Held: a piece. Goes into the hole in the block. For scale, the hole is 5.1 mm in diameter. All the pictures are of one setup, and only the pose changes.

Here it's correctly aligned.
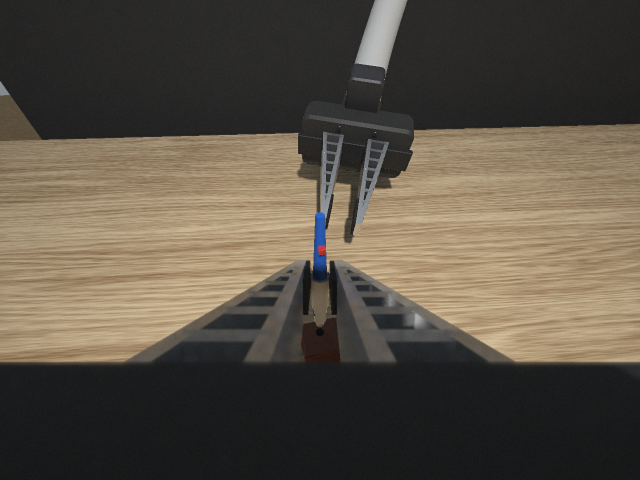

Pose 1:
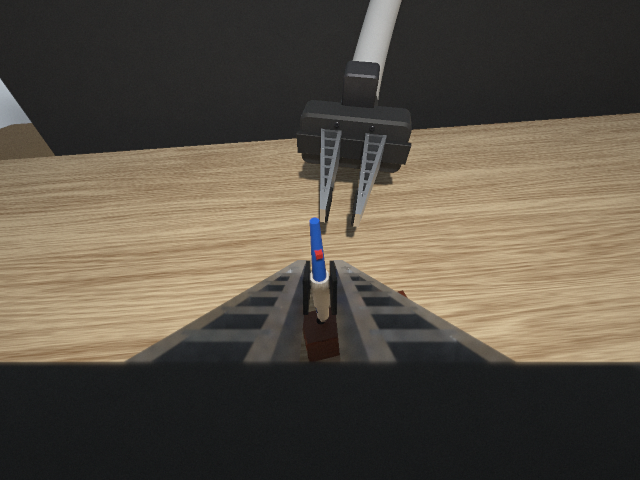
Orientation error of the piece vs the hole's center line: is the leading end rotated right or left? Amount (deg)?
1° right
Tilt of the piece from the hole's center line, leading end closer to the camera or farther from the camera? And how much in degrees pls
7° farther
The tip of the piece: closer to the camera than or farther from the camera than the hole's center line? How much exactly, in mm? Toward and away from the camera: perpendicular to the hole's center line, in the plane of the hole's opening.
0.1 mm closer

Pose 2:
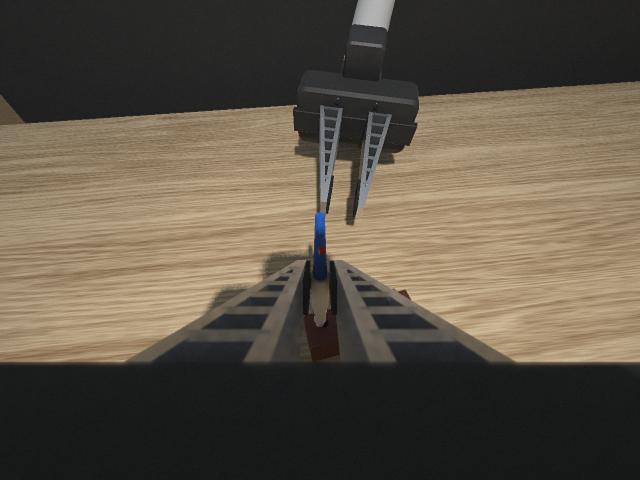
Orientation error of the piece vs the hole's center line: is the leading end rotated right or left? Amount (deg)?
2° left
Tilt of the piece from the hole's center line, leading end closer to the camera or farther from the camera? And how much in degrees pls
6° closer
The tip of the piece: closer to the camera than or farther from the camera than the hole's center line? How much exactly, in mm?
1.6 mm closer
